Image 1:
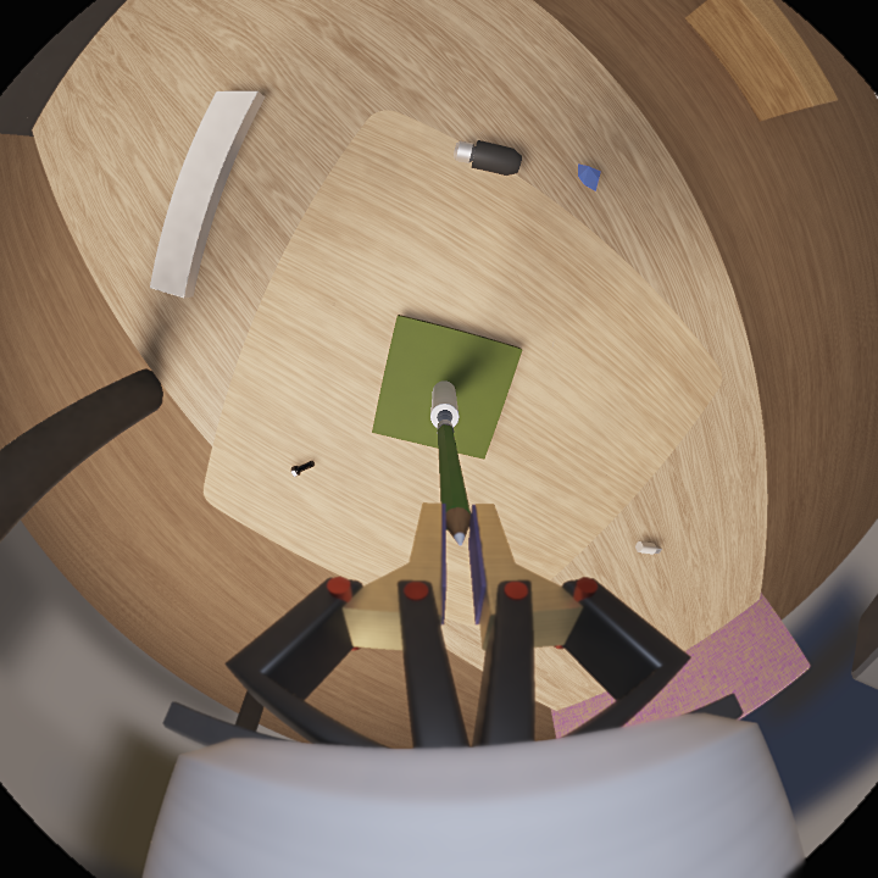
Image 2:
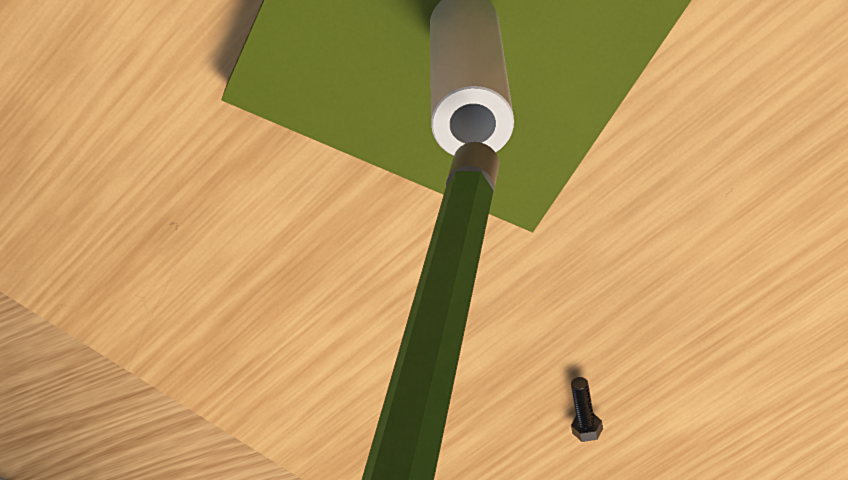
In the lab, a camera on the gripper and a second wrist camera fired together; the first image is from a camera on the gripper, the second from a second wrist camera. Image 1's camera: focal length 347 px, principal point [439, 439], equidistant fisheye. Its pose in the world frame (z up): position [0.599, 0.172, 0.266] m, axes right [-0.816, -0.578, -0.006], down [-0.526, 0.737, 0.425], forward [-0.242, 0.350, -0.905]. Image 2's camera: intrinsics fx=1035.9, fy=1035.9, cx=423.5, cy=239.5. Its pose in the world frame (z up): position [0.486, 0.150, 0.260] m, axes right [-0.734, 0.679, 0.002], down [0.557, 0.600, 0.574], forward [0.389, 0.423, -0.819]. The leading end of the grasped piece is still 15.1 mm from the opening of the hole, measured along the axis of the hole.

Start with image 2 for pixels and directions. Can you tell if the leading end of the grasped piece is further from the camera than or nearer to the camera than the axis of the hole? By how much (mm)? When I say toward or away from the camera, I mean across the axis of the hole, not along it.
0 mm
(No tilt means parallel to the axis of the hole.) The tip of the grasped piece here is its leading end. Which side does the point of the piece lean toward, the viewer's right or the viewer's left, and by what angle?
The viewer's right, 8.7°
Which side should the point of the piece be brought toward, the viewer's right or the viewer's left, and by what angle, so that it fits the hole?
The viewer's left, 8.7°
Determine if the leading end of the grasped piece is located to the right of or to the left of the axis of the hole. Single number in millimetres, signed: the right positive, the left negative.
0
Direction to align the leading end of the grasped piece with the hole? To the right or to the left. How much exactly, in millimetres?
0 mm
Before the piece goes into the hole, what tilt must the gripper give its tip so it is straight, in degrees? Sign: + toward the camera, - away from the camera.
+4.1°
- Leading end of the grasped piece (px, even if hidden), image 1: [444, 426]
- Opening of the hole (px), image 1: [444, 417]
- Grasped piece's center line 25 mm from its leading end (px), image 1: [446, 438]
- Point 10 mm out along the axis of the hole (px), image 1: [444, 423]
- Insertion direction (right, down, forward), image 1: [0.01, -0.43, 0.91]
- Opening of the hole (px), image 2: [472, 124]
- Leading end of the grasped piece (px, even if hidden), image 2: [476, 160]
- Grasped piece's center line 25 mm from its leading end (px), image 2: [461, 222]
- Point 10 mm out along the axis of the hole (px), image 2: [474, 147]
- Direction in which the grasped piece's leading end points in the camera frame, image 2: [0.16, -0.52, 0.84]
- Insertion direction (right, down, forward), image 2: [0.00, -0.57, 0.82]
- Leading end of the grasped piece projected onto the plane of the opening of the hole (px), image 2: [473, 124]
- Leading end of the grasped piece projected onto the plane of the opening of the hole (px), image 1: [444, 417]
